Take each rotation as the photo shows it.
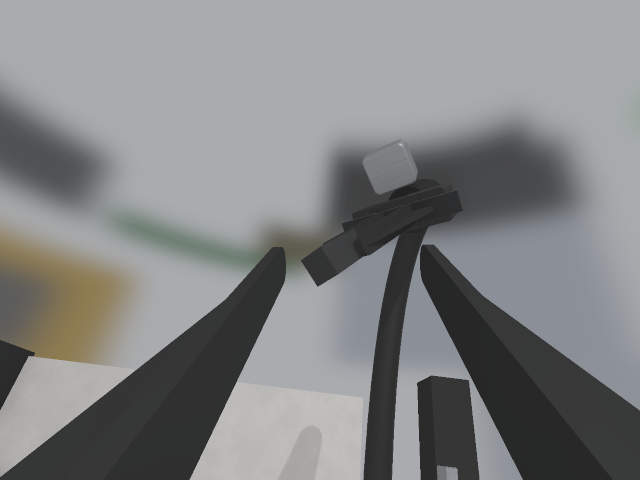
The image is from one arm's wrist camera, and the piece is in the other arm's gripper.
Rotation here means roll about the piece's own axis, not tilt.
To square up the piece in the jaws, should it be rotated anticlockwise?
No
